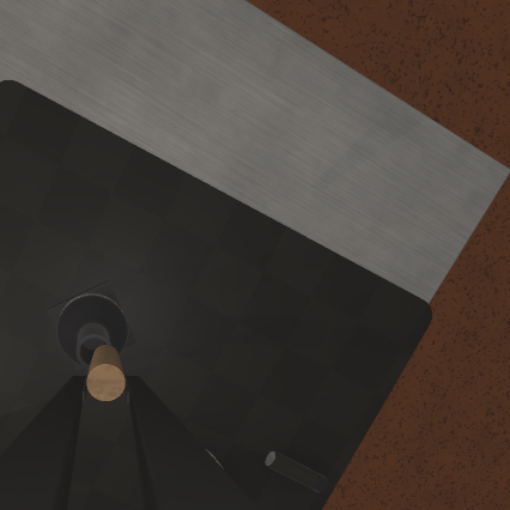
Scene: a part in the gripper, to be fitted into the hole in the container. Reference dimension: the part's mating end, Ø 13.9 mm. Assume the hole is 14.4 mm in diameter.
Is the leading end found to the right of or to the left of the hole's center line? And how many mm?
5 mm right

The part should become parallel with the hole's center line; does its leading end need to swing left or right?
Left
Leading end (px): (106, 357)
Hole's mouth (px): (94, 351)
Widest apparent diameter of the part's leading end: 26 px
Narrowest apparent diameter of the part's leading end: 25 px
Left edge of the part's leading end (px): (93, 357)
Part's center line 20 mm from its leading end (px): (106, 368)
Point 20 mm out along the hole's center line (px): (94, 360)

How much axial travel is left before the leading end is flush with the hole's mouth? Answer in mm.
Unclear when looking along the axis: roughly 0 to 17 mm. A look from the side would help.
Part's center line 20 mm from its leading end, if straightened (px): (107, 366)
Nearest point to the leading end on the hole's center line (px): (94, 356)
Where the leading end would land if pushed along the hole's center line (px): (105, 353)
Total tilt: 2.7 deg
